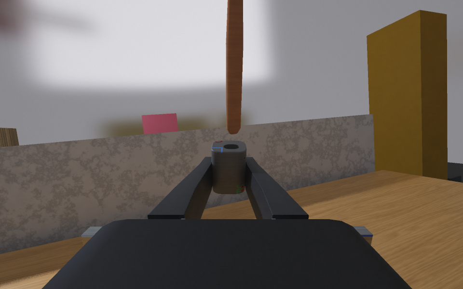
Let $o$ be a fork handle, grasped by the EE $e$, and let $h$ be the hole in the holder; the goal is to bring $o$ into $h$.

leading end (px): (233,132)
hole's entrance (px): (231,146)
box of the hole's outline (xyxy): [223, 144, 239, 149]
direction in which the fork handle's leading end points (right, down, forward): [-0.01, 0.88, 0.47]
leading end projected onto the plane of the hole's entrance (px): (233,145)
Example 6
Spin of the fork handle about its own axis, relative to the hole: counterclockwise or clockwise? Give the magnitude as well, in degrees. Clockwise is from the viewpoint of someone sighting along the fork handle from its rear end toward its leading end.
Can't tell exactly from this view: somewhere between 16.0° counterclockwise and 48.0° counterclockwise. I'd look again from closer, or from another side.
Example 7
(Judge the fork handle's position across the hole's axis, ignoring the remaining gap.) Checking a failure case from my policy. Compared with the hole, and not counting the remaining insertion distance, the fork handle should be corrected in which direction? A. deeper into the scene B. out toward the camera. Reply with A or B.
B
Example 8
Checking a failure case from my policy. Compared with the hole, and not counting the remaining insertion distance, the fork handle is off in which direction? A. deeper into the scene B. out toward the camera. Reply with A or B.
A
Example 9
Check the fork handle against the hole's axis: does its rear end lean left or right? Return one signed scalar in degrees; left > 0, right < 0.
0.0
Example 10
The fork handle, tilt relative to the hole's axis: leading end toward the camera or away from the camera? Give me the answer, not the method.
away
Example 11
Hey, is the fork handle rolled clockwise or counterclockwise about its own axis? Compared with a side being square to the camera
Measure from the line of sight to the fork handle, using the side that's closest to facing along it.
counterclockwise
